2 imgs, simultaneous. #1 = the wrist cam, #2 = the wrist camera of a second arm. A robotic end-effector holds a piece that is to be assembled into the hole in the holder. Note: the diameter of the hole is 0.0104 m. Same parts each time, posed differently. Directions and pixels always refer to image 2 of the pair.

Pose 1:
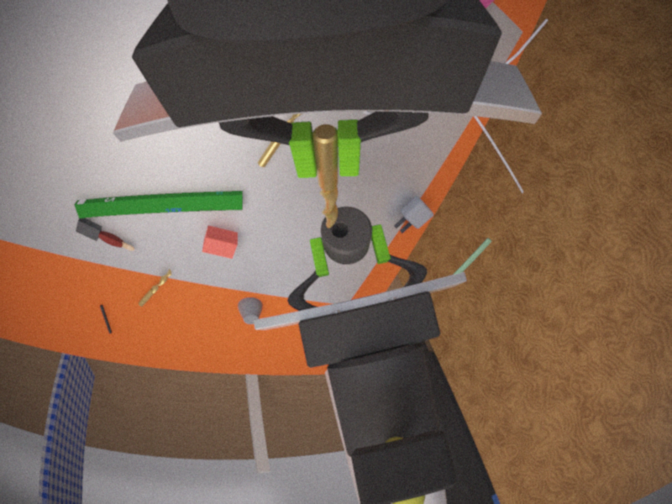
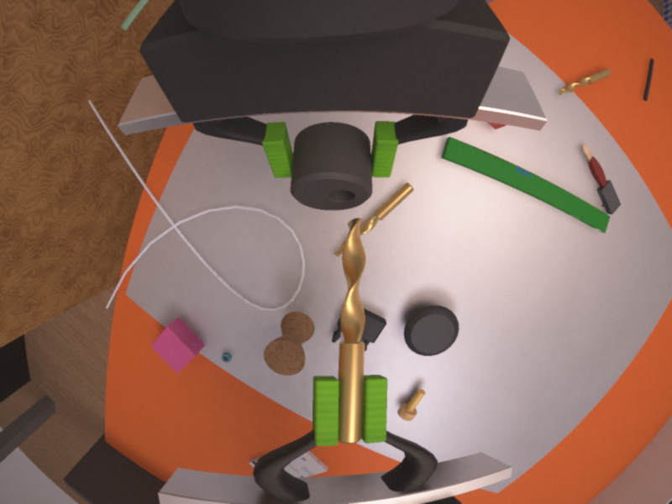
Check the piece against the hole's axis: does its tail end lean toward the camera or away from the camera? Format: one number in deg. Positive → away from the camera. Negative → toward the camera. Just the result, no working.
-1.8
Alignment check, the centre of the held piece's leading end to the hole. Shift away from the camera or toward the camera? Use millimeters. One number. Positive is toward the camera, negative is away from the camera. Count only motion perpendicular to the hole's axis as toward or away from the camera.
3

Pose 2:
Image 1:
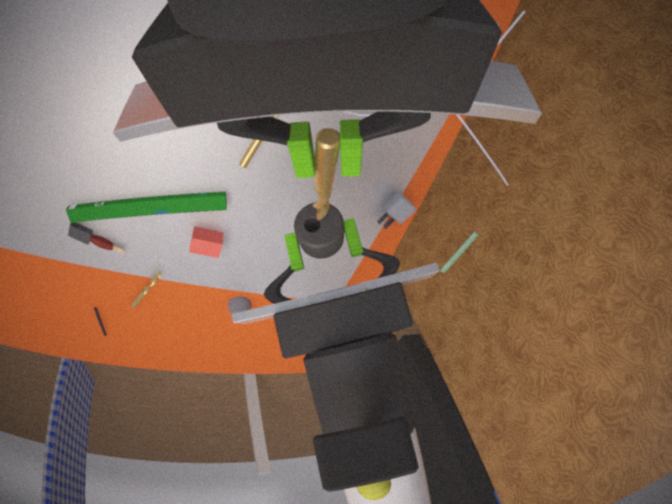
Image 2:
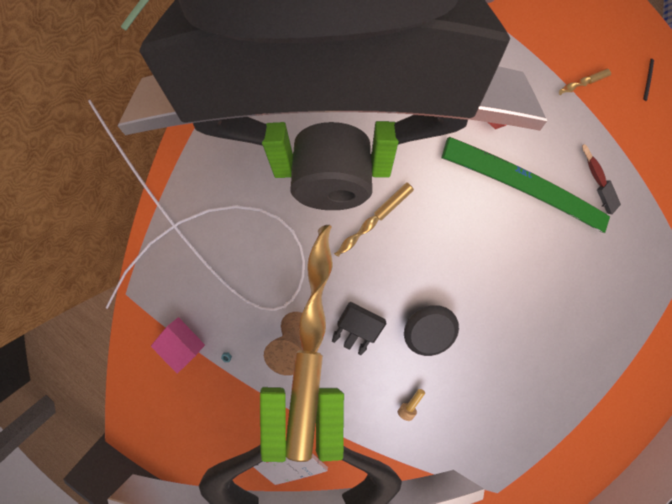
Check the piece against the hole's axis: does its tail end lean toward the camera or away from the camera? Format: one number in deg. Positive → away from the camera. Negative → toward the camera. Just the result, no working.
-7.7
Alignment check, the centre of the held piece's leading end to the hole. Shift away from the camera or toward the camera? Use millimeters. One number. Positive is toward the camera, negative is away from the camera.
0

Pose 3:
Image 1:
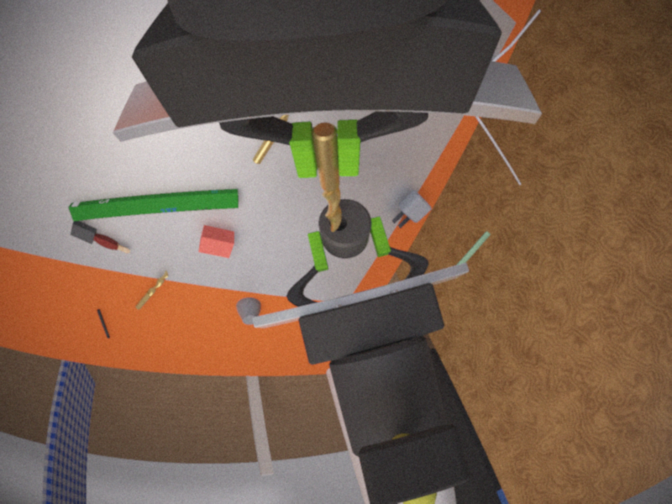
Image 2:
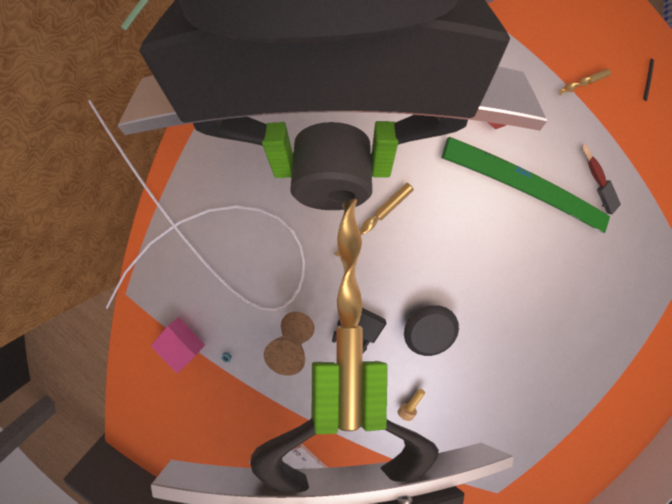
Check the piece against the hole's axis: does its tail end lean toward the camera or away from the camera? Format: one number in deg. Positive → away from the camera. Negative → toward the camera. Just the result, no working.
1.1
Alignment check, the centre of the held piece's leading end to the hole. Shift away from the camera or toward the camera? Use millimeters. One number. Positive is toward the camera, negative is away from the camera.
-3

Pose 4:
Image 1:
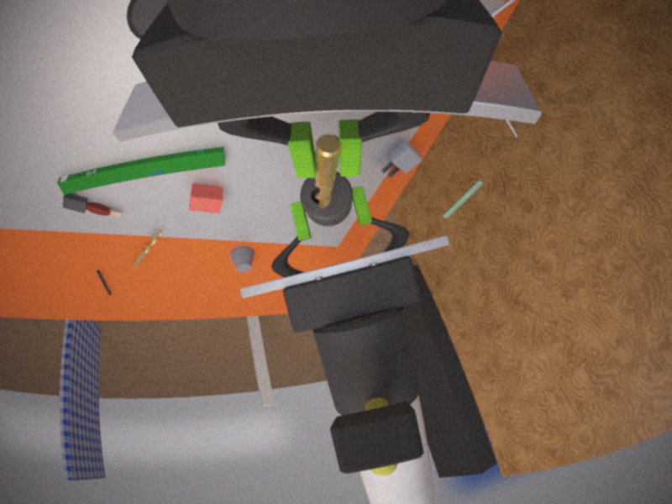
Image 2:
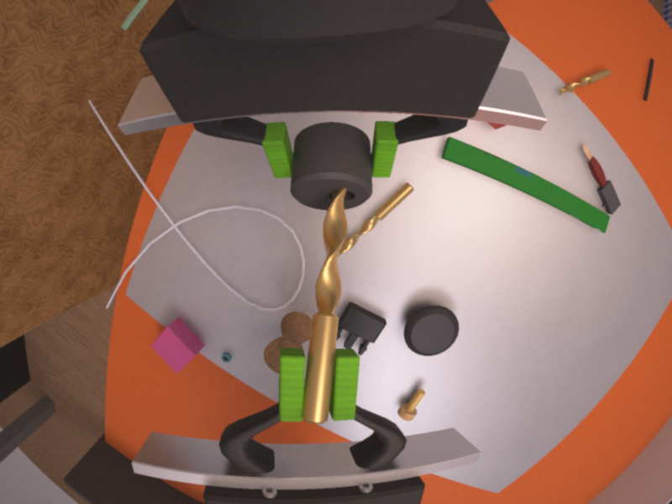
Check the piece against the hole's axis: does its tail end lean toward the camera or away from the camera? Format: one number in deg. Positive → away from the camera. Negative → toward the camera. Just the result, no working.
-0.9
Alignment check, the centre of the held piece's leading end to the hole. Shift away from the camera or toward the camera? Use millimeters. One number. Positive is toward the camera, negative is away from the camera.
-5

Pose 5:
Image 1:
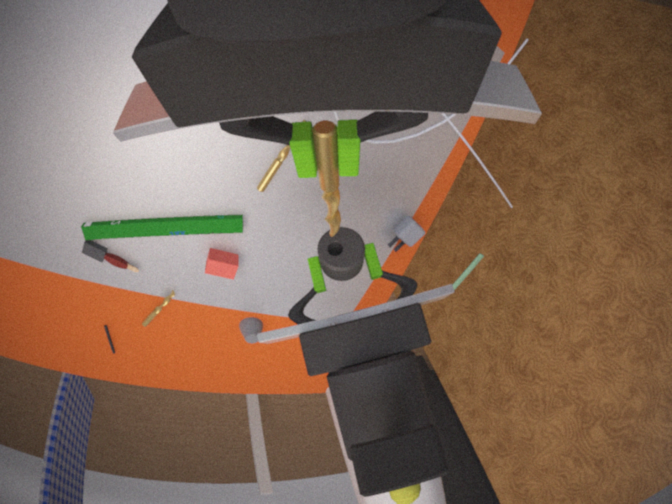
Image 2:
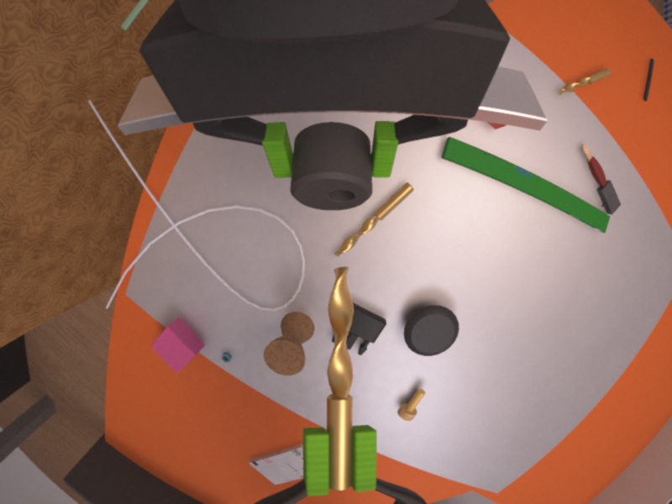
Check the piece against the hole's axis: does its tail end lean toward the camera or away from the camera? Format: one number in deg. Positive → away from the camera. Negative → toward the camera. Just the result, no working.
0.0
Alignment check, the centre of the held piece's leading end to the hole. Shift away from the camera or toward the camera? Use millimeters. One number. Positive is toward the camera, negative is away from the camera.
0

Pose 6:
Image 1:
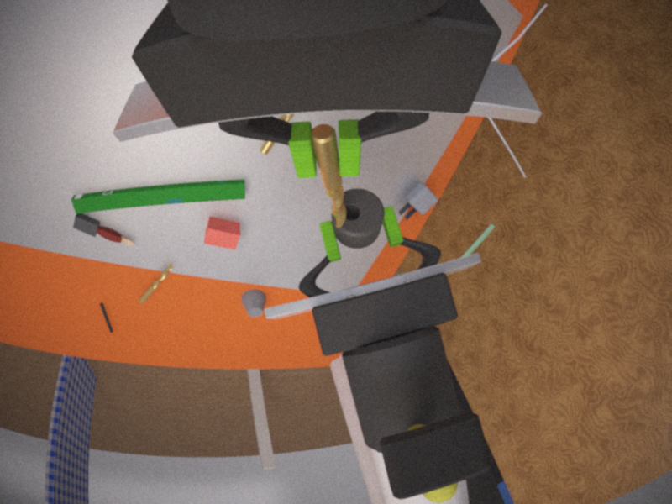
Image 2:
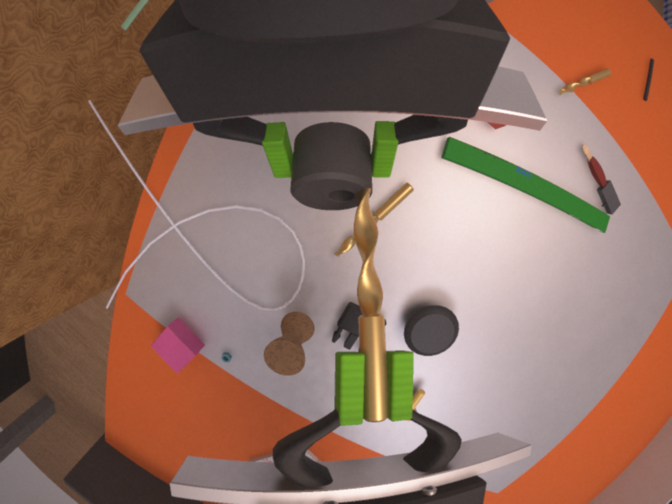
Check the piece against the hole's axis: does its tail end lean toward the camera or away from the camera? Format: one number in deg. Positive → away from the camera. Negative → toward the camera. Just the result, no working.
0.8
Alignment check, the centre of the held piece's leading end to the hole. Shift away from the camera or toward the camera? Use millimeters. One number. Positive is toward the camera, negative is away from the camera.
-4
